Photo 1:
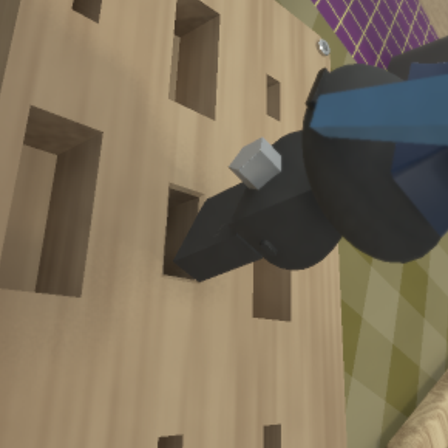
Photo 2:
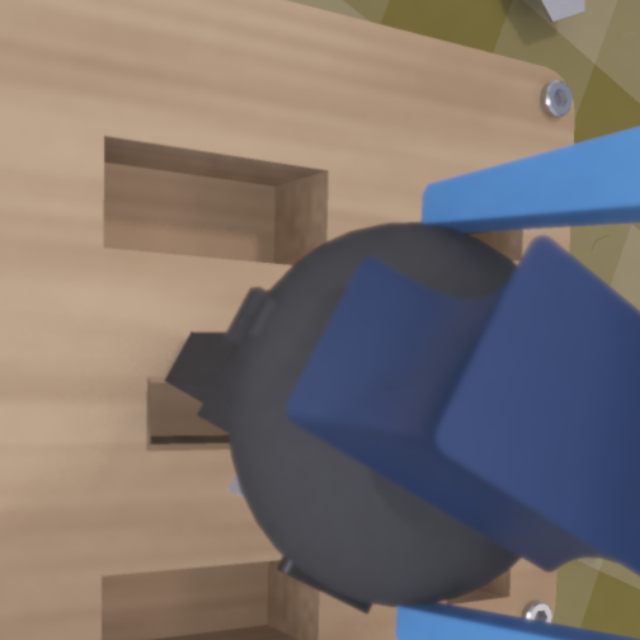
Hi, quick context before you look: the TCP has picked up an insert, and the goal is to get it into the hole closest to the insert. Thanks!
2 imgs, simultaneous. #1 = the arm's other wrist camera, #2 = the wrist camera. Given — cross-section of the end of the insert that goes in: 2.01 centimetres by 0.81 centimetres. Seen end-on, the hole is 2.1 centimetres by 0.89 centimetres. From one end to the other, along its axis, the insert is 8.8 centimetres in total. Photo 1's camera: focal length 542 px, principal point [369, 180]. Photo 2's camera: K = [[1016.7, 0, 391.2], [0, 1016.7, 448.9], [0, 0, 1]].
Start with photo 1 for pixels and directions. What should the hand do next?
Tilt the insert's tail end 5° down in the image, pivoting on its tip. Twist it 28° counterclockwise, as seen from its tail end. Move the insert 2.8 mm up in the image and 2.8 mm closer to the camera. Then guide it straight in.

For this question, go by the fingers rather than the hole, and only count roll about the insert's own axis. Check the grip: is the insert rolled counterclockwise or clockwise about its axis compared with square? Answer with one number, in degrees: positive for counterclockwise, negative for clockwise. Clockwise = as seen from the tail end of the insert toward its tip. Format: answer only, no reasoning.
-25
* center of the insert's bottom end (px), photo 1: [200, 240]
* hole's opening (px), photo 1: [184, 233]
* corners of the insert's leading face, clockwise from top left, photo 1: [204, 202], [225, 221], [197, 281], [172, 261]
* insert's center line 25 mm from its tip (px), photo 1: [276, 207]
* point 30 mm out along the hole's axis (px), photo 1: [279, 203]
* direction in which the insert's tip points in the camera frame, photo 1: [-0.81, 0.34, 0.48]
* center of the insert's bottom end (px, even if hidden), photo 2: [233, 389]
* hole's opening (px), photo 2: [220, 413]
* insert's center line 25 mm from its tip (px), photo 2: [302, 400]
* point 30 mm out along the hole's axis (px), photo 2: [320, 425]
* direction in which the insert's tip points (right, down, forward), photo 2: [-0.49, -0.10, 0.87]
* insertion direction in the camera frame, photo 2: [-0.56, -0.08, 0.83]
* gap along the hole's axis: 1.6 mm
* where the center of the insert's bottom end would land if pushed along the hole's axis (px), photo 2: [228, 389]
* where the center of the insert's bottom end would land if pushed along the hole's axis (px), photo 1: [196, 241]
